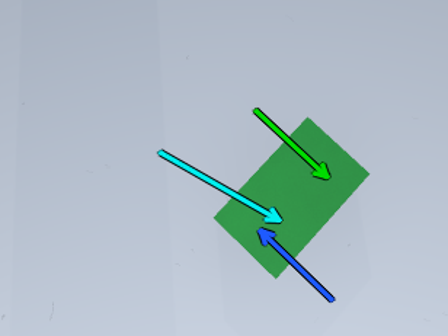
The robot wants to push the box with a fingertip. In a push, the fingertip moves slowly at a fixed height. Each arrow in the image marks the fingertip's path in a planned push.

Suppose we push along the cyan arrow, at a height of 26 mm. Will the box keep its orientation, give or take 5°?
No
